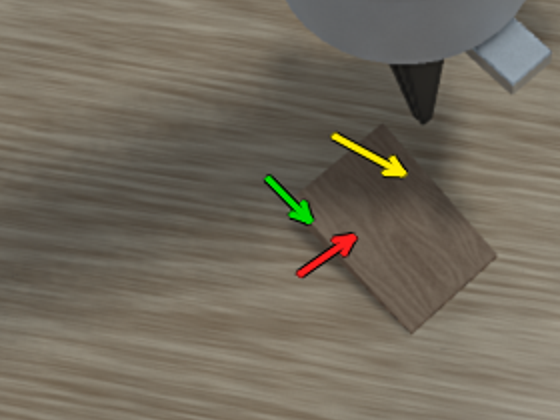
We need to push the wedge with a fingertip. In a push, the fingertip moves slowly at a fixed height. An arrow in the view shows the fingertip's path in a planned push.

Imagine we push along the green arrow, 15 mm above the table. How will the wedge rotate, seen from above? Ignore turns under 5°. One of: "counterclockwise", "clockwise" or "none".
counterclockwise
